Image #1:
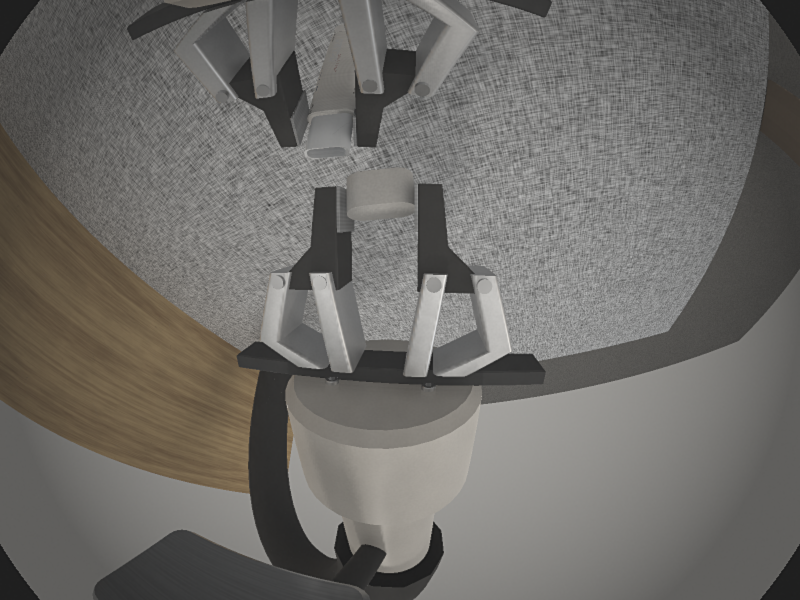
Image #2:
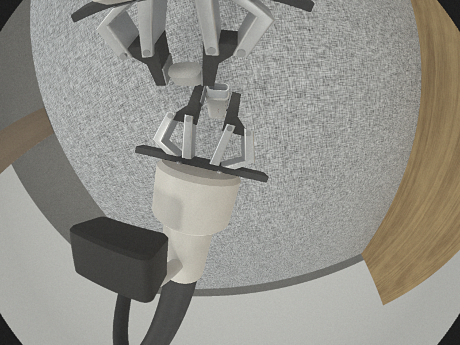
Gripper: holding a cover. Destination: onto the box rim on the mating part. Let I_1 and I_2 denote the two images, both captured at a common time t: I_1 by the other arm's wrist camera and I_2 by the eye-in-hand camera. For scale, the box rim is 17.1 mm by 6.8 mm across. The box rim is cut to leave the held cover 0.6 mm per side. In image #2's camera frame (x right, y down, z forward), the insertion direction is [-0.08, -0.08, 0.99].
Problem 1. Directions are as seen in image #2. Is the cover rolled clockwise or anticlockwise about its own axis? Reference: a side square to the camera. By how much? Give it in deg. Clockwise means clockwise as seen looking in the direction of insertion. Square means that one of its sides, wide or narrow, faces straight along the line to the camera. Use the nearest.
34.9 degrees clockwise
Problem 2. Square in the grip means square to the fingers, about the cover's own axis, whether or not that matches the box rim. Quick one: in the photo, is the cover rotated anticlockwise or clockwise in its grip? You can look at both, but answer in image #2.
It's rotated clockwise in its grip.
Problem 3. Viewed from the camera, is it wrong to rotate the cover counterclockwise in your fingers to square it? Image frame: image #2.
No
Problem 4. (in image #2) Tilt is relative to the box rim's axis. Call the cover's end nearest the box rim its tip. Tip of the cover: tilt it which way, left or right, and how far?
6.0° to the left
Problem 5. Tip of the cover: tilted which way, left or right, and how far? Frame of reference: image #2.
6.0° to the right
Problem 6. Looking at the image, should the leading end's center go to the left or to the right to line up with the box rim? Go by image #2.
right
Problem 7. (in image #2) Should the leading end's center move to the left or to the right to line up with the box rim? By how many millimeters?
20.2 mm right
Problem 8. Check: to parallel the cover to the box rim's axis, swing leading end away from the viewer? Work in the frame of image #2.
yes
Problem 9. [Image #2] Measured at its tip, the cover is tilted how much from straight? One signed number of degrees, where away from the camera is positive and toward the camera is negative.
-1.9°
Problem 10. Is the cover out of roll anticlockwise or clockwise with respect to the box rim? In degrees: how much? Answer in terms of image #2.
0.7 degrees clockwise
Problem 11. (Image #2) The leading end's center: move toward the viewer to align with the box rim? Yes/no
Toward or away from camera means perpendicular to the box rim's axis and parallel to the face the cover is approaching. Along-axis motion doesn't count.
yes
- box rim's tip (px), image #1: (326, 152)
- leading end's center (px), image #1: (379, 178)
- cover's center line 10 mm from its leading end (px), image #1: (381, 204)
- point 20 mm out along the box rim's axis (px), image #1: (318, 200)
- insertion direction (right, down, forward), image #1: [0.03, -0.99, 0.12]
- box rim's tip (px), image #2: (218, 86)
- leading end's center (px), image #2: (188, 78)
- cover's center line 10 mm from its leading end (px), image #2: (185, 71)
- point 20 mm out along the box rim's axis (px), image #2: (218, 74)
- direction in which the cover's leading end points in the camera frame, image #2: [0.03, -0.07, 1.00]
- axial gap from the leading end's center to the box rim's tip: 12.8 mm
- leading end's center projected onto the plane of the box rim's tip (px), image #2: (191, 85)
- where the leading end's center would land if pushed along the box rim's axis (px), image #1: (381, 147)
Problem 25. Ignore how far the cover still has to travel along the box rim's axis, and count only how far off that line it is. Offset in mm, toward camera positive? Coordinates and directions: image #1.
6.4 mm
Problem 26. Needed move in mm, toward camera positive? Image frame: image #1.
-6.4 mm
